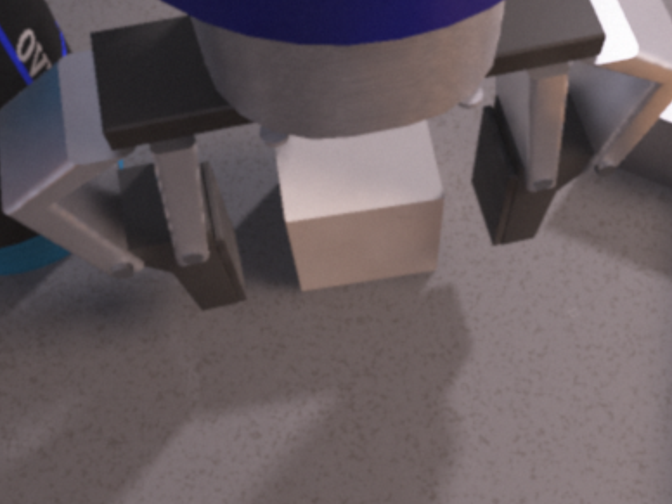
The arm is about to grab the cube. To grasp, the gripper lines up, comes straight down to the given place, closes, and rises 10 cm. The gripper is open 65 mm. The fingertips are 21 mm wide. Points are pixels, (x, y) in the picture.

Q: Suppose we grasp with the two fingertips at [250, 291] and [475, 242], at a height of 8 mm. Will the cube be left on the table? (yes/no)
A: no
